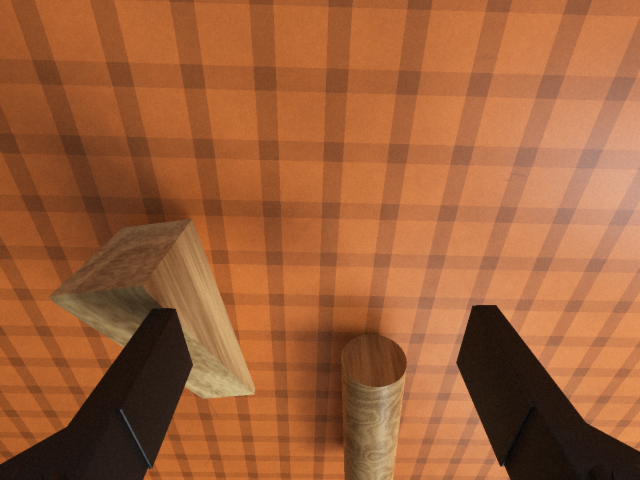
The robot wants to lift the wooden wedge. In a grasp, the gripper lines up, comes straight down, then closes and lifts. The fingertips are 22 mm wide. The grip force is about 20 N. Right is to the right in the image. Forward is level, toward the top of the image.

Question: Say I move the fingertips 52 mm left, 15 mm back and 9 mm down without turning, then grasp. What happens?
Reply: It's held firmly, and lifts cleanly.

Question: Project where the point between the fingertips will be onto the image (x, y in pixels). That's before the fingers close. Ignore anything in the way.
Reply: (158, 348)
